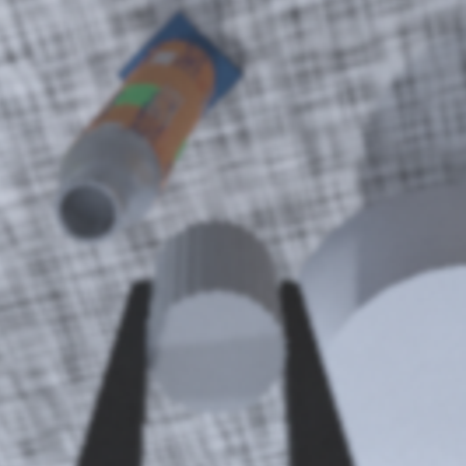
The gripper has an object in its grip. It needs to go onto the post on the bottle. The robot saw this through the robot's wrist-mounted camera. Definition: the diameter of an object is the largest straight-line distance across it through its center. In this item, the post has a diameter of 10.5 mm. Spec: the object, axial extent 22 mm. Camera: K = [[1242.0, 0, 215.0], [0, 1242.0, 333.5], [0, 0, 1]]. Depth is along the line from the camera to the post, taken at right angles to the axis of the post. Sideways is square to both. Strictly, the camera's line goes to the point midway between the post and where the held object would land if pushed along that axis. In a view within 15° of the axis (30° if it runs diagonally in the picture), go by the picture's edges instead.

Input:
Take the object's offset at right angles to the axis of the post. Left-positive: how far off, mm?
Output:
-19.9 mm
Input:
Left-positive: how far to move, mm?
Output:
19.9 mm
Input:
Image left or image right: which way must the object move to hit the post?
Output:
Image left
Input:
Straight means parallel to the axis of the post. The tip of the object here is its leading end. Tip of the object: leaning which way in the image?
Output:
Left
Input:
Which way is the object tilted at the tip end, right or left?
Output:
Left
